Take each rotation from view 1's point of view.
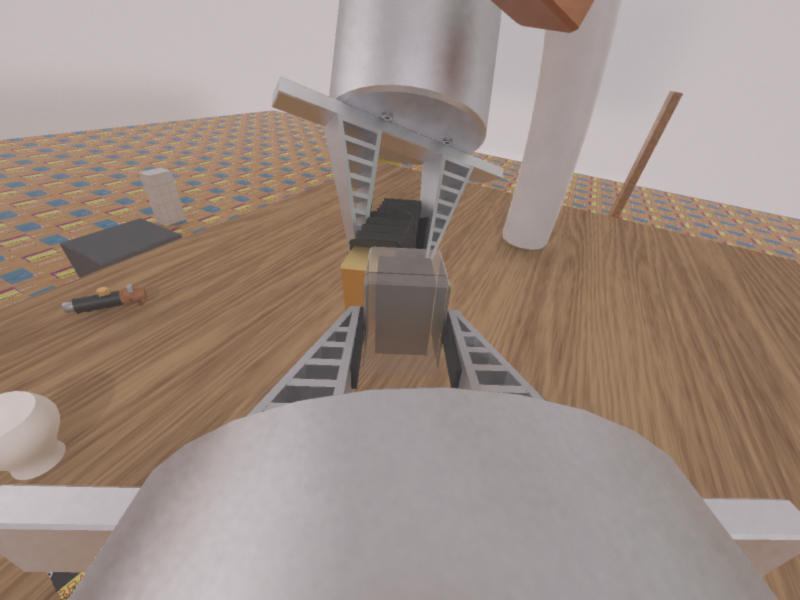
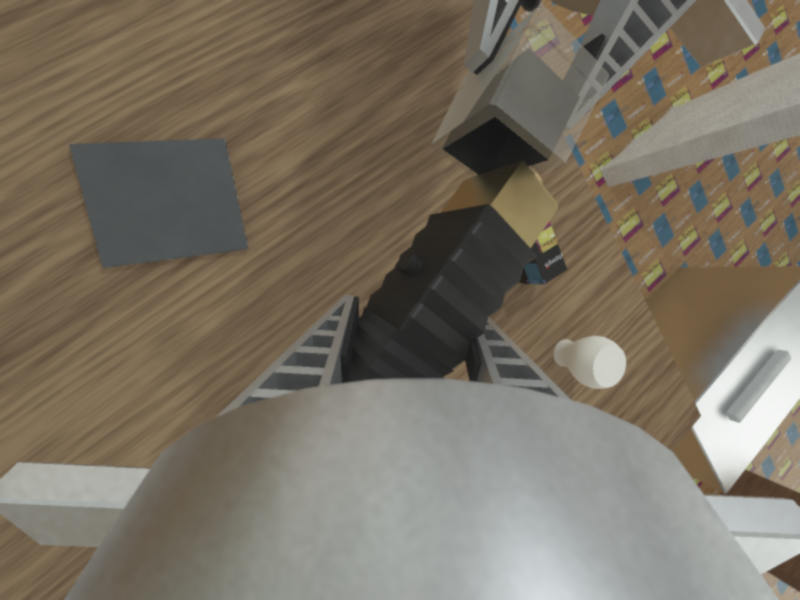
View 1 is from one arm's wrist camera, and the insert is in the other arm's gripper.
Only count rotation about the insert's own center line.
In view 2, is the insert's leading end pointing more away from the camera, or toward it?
Away
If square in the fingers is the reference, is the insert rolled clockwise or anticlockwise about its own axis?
Anticlockwise
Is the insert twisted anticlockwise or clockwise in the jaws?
Anticlockwise
